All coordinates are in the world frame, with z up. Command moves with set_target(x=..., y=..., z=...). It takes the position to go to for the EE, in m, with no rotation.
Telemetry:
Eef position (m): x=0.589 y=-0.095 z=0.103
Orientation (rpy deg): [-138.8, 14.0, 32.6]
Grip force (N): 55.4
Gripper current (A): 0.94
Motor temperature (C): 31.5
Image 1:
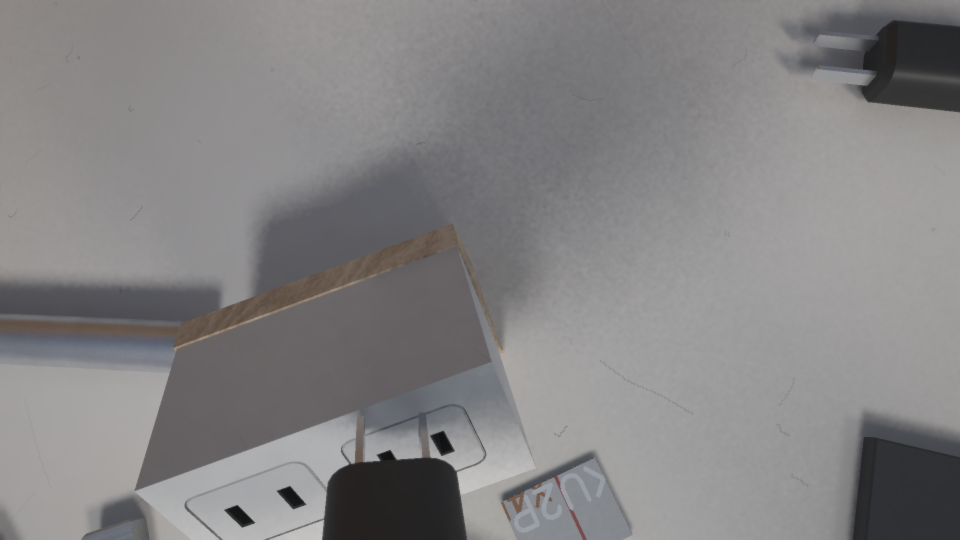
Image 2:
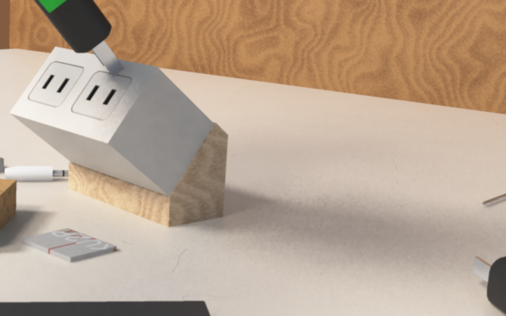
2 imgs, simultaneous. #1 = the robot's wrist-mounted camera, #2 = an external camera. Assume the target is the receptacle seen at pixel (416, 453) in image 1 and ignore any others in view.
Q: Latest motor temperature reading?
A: 31.5 C
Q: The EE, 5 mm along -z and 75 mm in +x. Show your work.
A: Now at x=0.589 y=-0.095 z=0.103
Move by x=0.075 y=0.000 z=-0.005
x: 0.589 + 0.075 = 0.664
y: -0.095 + 0.000 = -0.095
z: 0.103 - 0.005 = 0.098
Answer: set_target(x=0.664, y=-0.095, z=0.098)
